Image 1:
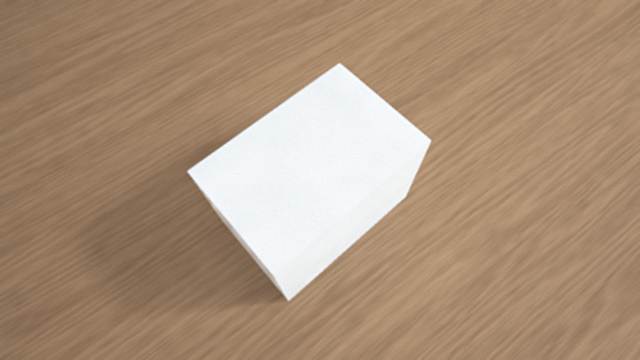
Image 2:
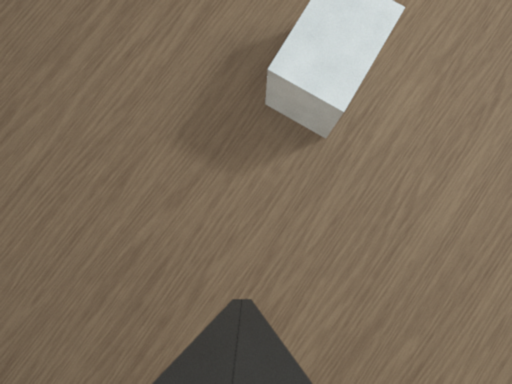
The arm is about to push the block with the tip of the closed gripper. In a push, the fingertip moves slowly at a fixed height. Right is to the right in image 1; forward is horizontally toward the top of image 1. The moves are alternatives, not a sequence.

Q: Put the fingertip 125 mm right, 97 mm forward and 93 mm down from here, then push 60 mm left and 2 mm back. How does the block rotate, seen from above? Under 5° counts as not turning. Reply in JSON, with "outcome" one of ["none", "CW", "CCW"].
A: {"outcome": "CW"}

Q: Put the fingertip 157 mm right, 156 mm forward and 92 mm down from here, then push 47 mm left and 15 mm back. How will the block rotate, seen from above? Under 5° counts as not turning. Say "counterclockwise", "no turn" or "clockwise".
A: counterclockwise

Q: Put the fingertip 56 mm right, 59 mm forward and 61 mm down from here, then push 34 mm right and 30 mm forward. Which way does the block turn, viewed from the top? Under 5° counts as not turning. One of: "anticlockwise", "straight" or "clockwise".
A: anticlockwise

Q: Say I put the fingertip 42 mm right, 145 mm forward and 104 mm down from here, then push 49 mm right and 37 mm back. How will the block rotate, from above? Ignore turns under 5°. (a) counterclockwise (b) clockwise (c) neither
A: a

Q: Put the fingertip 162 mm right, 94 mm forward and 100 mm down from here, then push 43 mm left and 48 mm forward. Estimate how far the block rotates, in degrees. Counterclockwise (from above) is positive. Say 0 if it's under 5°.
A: 31

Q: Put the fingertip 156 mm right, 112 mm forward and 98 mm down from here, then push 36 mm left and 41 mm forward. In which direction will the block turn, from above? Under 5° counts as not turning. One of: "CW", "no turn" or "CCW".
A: CCW

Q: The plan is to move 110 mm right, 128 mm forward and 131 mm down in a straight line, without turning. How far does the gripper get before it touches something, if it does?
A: About 144 mm

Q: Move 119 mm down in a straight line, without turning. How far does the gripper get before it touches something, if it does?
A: About 111 mm

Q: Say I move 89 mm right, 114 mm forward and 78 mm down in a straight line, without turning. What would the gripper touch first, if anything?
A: The block
